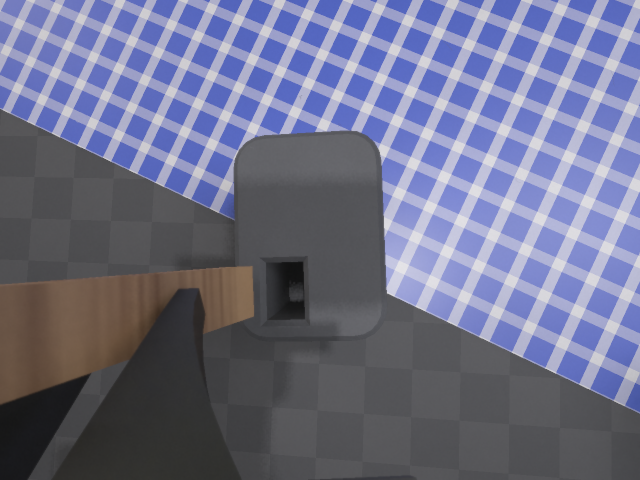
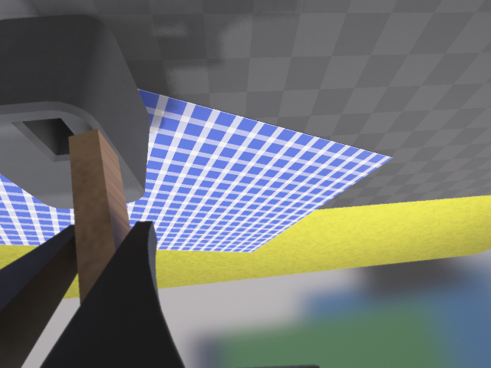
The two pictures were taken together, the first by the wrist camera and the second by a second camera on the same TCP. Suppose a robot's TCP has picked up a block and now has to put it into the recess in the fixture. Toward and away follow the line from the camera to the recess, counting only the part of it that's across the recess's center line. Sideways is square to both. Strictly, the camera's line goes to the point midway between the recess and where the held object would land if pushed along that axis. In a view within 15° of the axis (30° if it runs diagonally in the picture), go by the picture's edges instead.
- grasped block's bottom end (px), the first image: [240, 291]
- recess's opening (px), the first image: [284, 291]
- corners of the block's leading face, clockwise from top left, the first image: [227, 267], [252, 266], [254, 316], [228, 315]
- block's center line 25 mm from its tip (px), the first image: [186, 302]
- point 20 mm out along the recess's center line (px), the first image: [270, 298]
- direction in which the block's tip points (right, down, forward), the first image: [0.33, 0.03, 0.94]
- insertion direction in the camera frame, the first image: [0.08, 0.05, 1.00]
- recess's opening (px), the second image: [57, 141]
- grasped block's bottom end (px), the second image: [94, 146]
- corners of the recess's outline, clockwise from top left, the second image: [19, 125], [59, 121], [88, 155], [55, 159]
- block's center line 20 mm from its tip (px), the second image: [100, 193]
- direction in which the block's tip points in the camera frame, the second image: [-0.36, -0.80, 0.48]
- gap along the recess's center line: 3.3 mm
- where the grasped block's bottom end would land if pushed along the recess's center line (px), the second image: [96, 139]
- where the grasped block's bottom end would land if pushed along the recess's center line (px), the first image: [243, 290]
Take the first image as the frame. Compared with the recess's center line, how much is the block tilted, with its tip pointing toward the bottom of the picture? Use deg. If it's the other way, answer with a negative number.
-1
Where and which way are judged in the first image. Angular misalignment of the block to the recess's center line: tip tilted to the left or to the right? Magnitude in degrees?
right, 14°
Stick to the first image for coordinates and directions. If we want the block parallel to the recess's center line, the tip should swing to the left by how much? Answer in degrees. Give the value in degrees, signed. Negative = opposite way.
14
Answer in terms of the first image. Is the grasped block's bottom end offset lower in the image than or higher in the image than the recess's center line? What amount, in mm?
higher, 0.2 mm
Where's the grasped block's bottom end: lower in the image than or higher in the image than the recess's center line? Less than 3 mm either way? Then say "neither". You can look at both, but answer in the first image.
neither
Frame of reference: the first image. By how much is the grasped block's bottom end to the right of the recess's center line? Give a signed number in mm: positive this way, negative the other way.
-13.3
